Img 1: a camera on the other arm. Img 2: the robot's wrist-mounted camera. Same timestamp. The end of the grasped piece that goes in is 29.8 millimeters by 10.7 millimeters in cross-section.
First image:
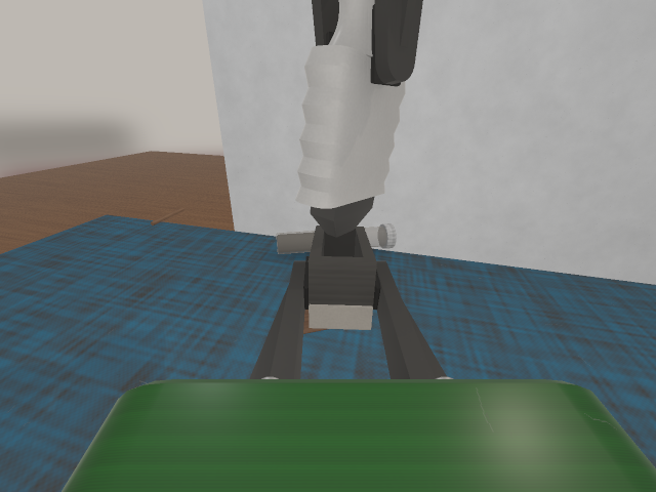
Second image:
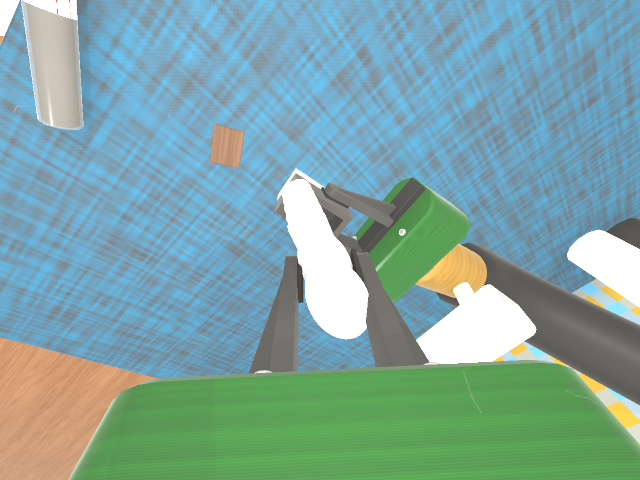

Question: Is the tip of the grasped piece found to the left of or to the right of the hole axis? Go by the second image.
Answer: left
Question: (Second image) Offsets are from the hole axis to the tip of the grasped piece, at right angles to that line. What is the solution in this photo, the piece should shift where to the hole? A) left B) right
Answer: B
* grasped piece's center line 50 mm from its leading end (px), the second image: (323, 257)
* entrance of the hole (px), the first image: (340, 240)
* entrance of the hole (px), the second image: (314, 215)
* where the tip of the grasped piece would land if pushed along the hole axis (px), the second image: (306, 210)
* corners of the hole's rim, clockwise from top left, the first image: (324, 228), (355, 228), (363, 257), (321, 256)
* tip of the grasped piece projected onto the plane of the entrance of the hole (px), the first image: (340, 235)
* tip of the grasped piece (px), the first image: (340, 231)
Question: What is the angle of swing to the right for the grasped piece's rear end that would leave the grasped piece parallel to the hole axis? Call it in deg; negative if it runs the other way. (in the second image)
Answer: -6
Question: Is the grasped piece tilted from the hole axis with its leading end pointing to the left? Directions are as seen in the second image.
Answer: yes
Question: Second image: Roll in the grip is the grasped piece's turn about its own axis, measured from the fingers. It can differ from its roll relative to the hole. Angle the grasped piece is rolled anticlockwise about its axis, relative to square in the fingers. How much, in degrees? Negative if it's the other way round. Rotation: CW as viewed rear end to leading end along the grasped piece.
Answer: +20
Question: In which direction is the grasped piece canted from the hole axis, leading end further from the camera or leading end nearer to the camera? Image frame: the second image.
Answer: further
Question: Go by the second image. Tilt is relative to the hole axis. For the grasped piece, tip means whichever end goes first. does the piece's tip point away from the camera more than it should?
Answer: yes
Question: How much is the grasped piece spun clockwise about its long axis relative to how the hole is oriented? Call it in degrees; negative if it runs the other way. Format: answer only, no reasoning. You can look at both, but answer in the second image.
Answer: +34
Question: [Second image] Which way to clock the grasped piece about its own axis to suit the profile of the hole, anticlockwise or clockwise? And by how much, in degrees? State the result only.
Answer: anticlockwise, 34°
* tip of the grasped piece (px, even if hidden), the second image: (306, 211)
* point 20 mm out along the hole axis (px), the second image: (317, 232)
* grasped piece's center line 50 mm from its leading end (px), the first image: (360, 94)
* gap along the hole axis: 1.7 mm
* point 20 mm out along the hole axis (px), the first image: (342, 189)
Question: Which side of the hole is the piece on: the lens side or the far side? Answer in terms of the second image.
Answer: the lens side
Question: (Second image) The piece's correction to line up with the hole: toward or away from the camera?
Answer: Away
